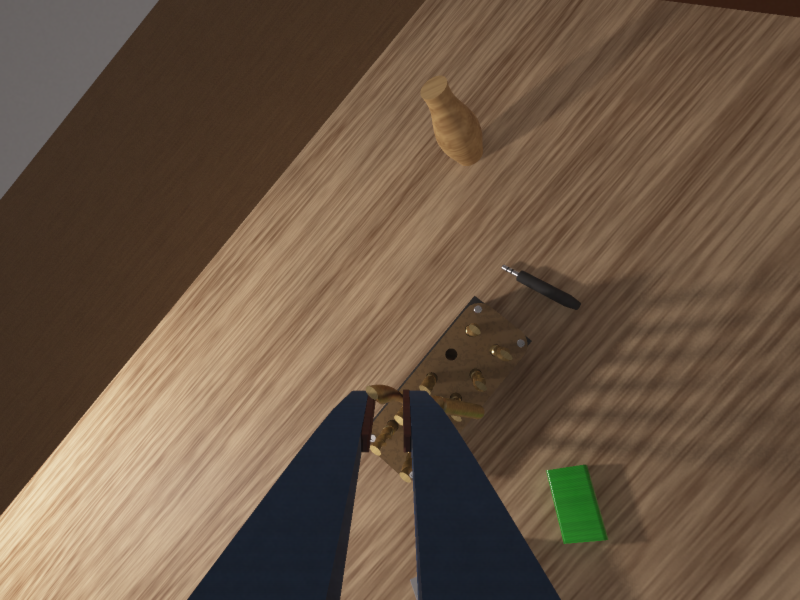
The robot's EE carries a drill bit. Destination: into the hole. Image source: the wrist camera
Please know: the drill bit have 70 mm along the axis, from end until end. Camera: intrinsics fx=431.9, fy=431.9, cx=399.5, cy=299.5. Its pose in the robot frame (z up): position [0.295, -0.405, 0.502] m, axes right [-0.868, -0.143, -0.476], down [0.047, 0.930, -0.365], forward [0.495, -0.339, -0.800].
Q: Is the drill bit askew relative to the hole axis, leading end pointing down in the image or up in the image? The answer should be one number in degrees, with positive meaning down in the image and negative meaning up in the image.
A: 13
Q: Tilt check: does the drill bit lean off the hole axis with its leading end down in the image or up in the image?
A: down
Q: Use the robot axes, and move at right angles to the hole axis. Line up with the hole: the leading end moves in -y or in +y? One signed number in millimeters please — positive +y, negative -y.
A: -19.4
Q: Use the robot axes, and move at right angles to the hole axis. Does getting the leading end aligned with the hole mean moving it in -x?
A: no
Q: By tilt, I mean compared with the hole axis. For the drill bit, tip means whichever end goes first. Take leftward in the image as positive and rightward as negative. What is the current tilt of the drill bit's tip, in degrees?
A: -30°
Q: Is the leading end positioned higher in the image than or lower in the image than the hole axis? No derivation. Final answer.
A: lower
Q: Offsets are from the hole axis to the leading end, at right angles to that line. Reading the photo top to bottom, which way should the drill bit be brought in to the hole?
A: Toward the top
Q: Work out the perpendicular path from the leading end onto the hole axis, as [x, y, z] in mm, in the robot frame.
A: [11.1, -19.4, 11.0]
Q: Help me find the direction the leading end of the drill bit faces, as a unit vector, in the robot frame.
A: [-0.14, -0.08, -0.99]
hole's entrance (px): (451, 354)
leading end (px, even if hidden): (478, 412)
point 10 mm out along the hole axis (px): (450, 355)
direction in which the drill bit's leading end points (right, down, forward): [0.61, 0.28, 0.75]
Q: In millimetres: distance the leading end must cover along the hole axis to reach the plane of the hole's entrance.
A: Hard to tell from nearly end-on: about 50 to 75 mm. A look from the side would settle it.
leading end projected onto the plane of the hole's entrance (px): (473, 393)
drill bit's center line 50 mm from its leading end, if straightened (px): (486, 440)
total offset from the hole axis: 24.9 mm
